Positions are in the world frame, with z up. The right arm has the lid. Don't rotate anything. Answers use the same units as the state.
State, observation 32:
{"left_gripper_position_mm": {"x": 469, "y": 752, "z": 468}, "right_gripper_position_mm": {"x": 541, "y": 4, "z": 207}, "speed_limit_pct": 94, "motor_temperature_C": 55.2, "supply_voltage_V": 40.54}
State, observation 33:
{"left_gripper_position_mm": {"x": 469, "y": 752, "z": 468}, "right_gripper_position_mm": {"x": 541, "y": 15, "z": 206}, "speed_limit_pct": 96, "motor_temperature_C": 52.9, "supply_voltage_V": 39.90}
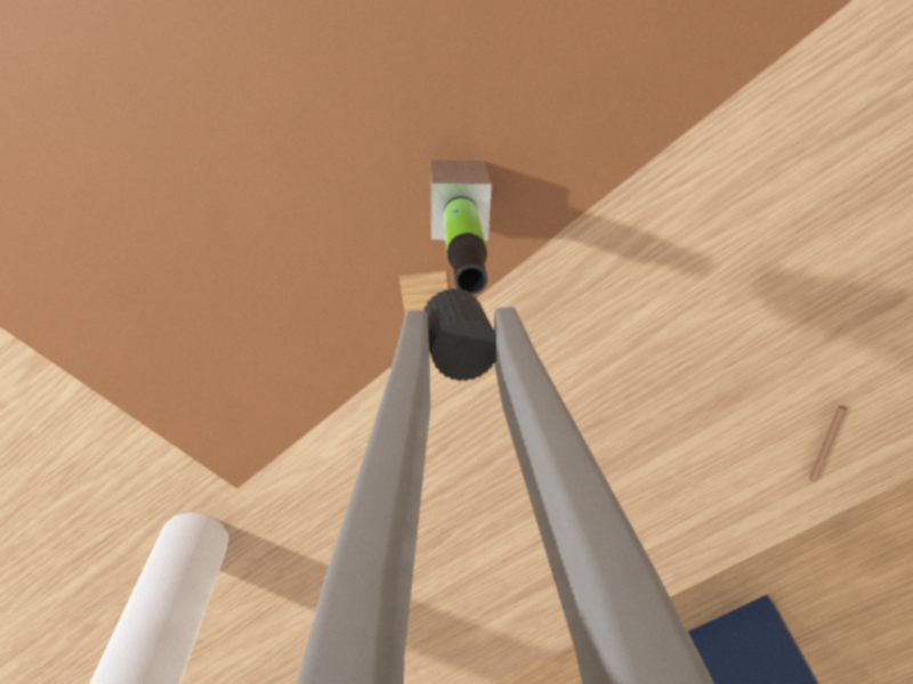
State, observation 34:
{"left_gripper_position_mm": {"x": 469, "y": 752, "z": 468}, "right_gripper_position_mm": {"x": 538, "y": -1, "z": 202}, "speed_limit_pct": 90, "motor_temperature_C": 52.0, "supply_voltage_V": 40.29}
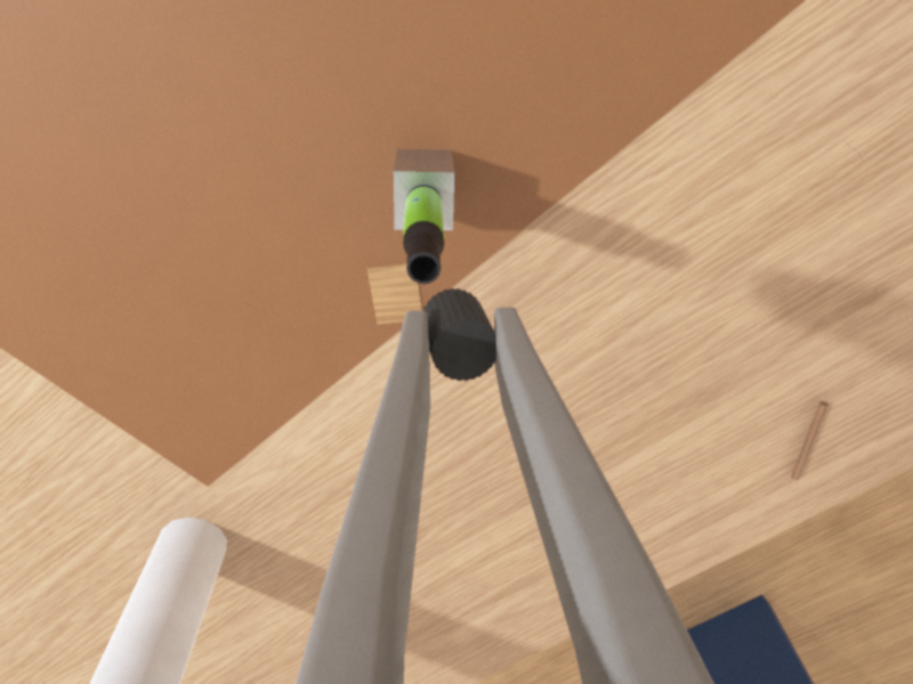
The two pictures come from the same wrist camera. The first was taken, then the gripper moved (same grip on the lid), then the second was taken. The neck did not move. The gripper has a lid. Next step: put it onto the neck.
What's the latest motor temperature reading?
52.0 C

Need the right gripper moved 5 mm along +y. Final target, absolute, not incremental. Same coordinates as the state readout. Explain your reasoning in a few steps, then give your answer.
Now at {"x": 538, "y": -1, "z": 202}
Move by {"x": 0, "y": 5, "z": 0}
x: 538 + 0 = 538
y: -1 + 5 = 4
z: 202 + 0 = 202
Final answer: {"x": 538, "y": 4, "z": 202}
